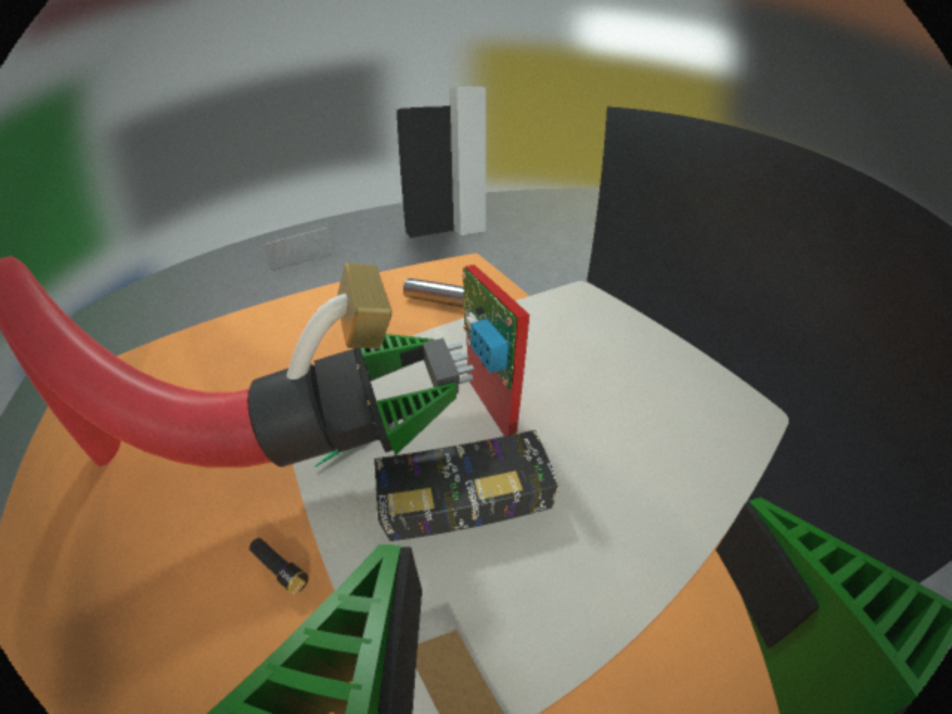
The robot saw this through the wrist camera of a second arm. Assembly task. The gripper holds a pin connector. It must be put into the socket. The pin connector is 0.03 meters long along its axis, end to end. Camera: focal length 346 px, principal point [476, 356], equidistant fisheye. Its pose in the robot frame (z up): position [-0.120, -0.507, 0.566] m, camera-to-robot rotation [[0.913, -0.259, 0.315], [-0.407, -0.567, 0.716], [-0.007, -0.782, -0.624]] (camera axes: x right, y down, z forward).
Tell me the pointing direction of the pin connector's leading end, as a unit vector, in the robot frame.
[1.00, -0.04, 0.02]
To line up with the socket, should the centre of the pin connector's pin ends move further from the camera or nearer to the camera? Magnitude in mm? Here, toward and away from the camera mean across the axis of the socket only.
Unclear from this view: somewhere between 12.0 mm nearer and 3.0 mm further. I'd look again from closer, or from another side.
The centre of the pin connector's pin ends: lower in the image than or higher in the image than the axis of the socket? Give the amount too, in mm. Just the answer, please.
7.3 mm lower
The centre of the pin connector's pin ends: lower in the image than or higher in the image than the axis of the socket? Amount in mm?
7.3 mm lower
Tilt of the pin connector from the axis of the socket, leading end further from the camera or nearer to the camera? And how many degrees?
3 deg nearer
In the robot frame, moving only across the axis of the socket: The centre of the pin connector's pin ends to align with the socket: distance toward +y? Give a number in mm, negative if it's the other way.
1.2
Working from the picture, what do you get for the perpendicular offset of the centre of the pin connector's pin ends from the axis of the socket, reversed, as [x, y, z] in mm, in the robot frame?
[0.0, 1.2, 8.6]
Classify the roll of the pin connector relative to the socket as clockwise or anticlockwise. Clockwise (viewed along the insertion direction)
Clockwise
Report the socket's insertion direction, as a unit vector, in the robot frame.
[1.00, 0.00, 0.00]
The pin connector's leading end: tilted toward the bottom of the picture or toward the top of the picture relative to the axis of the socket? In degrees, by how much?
1 deg down
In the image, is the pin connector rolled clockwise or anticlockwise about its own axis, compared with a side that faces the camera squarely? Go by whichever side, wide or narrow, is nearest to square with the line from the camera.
Anticlockwise
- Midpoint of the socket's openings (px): [480, 347]
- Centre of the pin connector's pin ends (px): [466, 361]
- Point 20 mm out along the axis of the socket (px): [456, 354]
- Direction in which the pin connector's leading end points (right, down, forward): [0.93, -0.25, 0.27]
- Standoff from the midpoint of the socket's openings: 12.1 mm
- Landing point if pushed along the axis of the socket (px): [480, 357]
